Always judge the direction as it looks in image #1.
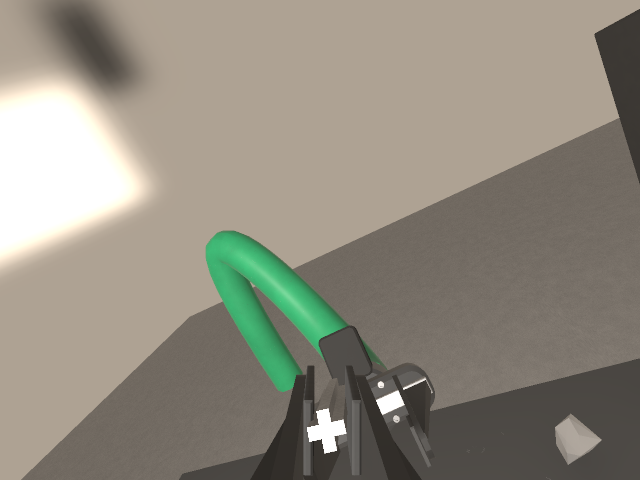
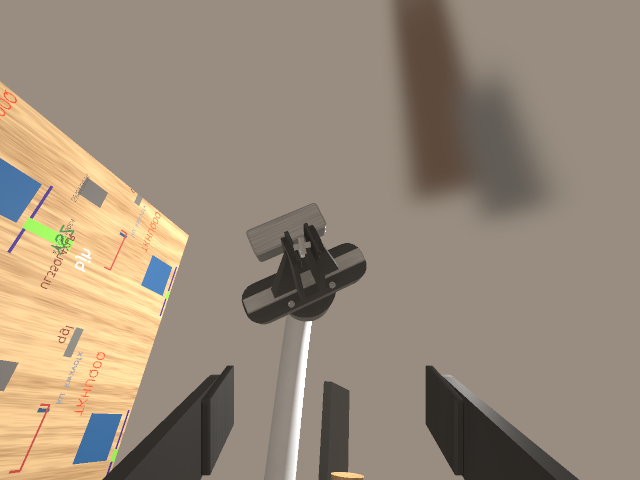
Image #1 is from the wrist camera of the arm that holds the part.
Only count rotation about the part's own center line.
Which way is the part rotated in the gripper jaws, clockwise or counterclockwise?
counterclockwise
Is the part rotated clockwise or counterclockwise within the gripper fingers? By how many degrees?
13° counterclockwise
